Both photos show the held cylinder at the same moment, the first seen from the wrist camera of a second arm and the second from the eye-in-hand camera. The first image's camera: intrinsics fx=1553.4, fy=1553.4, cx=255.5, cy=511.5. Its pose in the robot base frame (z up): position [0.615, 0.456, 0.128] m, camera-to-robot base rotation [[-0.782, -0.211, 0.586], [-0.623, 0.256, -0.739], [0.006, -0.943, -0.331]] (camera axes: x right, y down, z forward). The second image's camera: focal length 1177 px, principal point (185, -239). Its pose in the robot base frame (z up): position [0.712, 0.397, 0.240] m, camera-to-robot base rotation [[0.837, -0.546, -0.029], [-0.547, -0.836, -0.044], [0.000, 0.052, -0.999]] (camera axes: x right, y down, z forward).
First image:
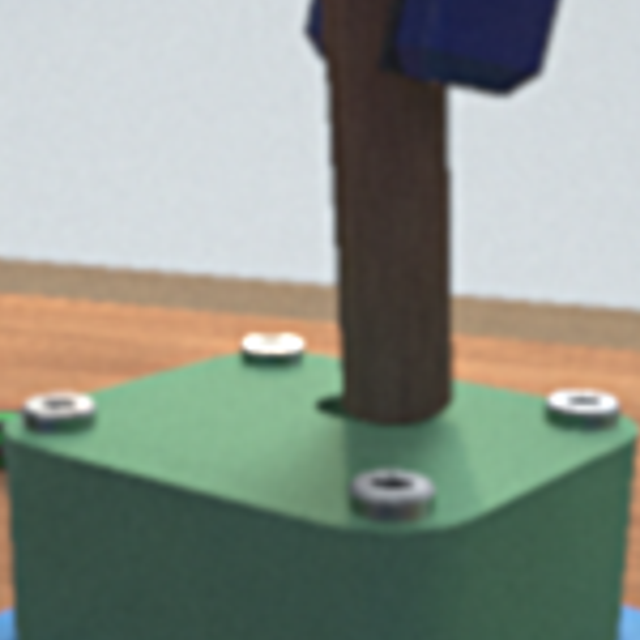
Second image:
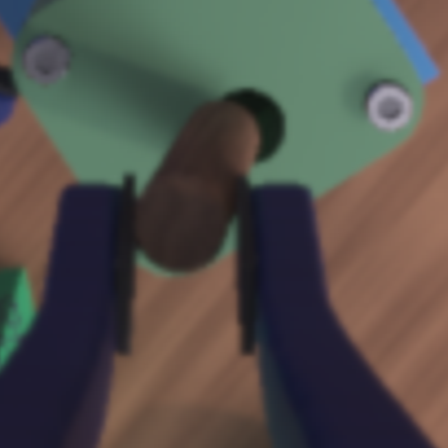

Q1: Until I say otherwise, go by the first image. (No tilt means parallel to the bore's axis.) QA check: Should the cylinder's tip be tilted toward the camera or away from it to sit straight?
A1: The tip should be tilted 11° toward the camera.

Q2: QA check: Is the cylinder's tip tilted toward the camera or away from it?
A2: The tip is tilted 11° away from the camera.

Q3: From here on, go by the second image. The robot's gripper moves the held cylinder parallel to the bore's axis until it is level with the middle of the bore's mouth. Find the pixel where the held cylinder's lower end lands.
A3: (221, 134)

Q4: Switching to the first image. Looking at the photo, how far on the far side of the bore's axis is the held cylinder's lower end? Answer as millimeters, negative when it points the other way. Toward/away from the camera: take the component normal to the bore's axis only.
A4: -3

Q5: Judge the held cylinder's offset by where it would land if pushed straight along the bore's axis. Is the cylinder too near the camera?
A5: Yes

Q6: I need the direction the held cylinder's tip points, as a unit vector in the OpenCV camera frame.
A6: [0.07, 0.87, 0.49]

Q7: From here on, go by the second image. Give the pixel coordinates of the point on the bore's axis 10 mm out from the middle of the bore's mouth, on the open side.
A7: (251, 157)

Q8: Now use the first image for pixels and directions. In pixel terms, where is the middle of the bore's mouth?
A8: (372, 406)

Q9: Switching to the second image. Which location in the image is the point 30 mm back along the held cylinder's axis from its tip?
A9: (188, 205)

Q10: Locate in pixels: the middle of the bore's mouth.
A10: (246, 127)

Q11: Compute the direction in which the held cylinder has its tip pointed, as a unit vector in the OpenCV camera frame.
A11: [0.14, 0.08, 0.99]

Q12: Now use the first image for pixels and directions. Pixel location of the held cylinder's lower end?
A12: (397, 404)

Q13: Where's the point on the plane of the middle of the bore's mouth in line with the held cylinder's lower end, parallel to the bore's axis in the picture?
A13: (397, 415)

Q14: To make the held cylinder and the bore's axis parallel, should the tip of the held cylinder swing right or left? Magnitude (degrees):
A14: left, 4 deg

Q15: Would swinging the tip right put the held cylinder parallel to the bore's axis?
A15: no

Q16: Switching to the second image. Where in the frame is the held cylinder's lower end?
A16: (221, 137)

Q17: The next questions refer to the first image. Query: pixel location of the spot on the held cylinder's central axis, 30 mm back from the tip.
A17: (386, 49)

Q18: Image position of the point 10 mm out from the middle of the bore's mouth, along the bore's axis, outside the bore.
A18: (376, 293)
